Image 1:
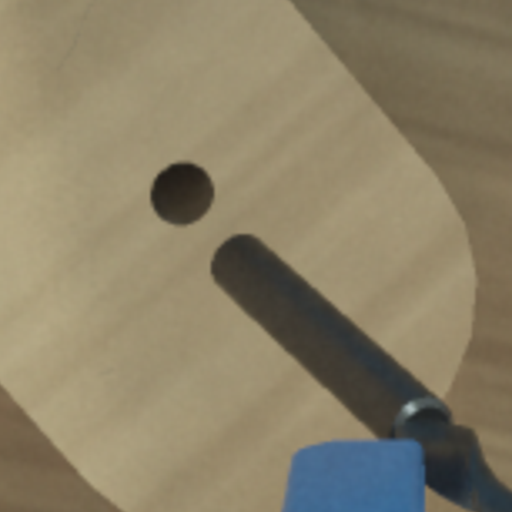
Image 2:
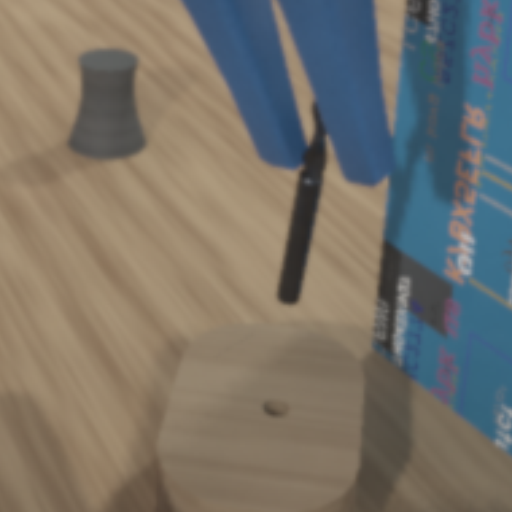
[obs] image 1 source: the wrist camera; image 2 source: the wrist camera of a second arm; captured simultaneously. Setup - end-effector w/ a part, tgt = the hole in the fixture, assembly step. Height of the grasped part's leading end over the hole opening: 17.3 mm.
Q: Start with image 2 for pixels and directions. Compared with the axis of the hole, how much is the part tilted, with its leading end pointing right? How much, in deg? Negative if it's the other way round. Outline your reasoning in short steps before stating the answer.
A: Leading end at (287, 297)
30 mm back along its center line: (321, 122)
If it were straight, that would be at (302, 90)
The difference has a component of 20.4 px right
At about 8.19 px/mm, that's 20.4 / 8.19 = 2.5 mm
Its rear end leans asin(2.5 / 30) = 5° that way, so its leading end points left
=> -5
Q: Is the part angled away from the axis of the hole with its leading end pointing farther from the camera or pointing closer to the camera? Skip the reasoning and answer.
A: farther
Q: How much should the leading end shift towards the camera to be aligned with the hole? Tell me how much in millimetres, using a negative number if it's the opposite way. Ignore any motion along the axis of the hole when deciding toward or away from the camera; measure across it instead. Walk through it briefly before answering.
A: Image 2: leading end at (287, 297), hole at (276, 408)
Image 1: leading end at (237, 261), hole at (182, 193)
Let g be the gap along the axis, d the offset away from image 2's camera, and s the offset to the right in image 2
s ≈ 0.5 mm
In image 2 it looks 14.1 mm out along the axis: 0.8 g + 0.6 d = 14.1
In image 1 it looks 4.4 mm out along the axis: 0.29 g - 0.94 d - 0.17 s = 4.4
Solving: g = 17.2 mm, d = 0.5 mm
=> 0.5
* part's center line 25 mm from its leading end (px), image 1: (456, 463)
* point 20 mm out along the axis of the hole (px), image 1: (244, 288)
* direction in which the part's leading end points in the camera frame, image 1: [-0.43, -0.16, 0.89]
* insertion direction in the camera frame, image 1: [-0.22, -0.05, 0.97]
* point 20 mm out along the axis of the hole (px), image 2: (285, 281)
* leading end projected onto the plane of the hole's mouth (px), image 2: (279, 406)
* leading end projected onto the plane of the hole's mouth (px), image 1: (183, 182)
